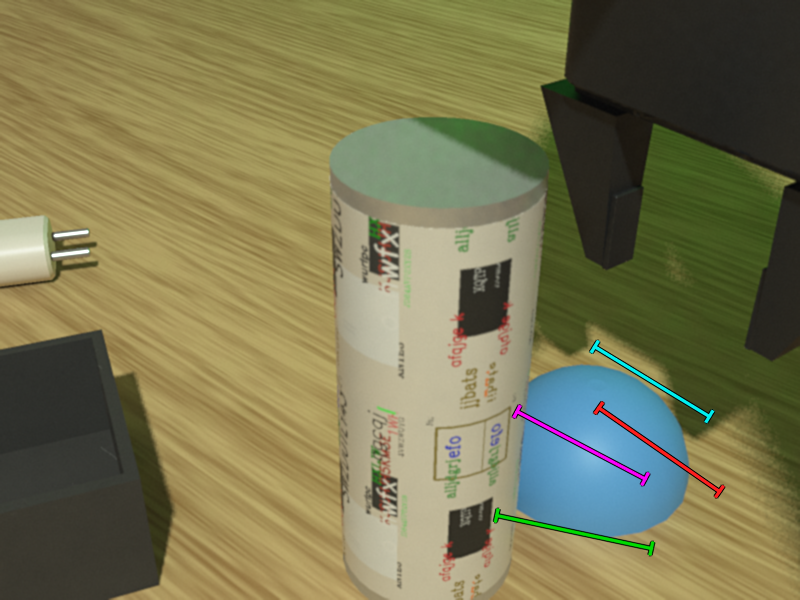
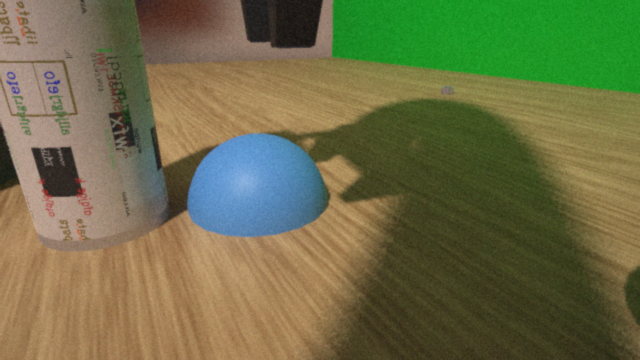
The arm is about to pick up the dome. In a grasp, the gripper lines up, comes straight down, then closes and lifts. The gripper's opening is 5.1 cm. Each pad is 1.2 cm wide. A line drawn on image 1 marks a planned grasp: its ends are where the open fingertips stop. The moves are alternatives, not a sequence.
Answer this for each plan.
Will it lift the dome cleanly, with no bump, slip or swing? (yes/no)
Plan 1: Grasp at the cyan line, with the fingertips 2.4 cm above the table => no
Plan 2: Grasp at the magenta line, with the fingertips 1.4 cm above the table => no
